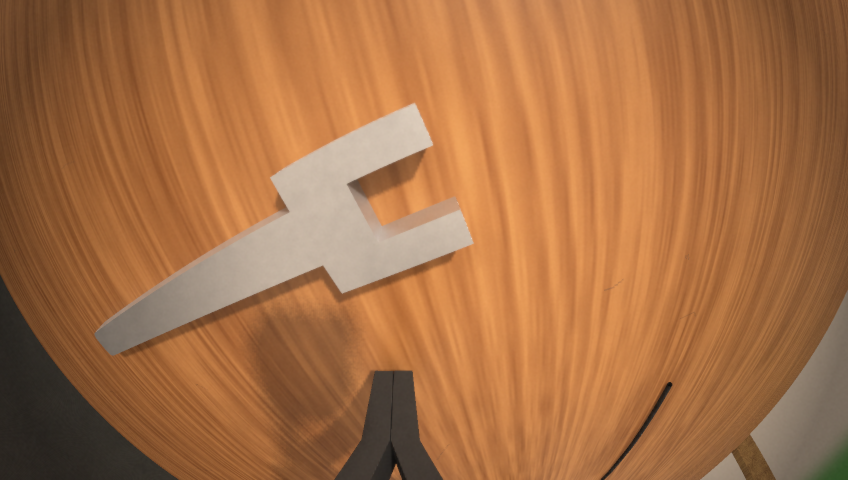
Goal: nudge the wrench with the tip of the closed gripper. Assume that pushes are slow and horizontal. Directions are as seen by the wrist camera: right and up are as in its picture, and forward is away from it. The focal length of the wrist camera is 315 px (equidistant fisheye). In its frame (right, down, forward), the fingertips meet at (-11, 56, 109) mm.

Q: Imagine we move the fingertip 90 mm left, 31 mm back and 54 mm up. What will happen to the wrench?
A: It slides, and turns counterclockwise by about 15° (seen from above).

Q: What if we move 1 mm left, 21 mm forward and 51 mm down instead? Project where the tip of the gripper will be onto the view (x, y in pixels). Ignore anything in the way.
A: (400, 455)

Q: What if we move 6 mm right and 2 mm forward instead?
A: (412, 385)
